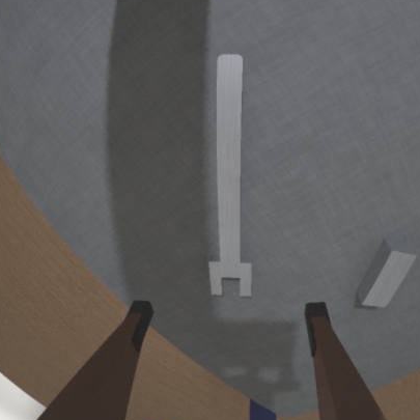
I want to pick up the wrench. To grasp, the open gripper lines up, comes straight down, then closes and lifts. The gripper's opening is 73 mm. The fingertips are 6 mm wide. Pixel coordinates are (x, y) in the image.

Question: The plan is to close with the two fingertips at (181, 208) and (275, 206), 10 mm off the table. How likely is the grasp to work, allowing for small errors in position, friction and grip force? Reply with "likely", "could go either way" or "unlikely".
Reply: could go either way
